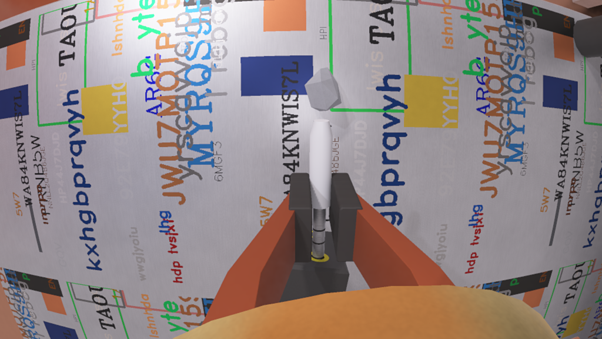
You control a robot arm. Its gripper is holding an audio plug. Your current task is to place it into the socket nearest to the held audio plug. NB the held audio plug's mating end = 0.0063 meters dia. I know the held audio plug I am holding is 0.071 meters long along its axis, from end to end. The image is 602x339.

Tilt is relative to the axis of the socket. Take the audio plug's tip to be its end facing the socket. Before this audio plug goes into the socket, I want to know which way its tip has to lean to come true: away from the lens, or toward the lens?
Toward the lens
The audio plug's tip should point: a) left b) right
a
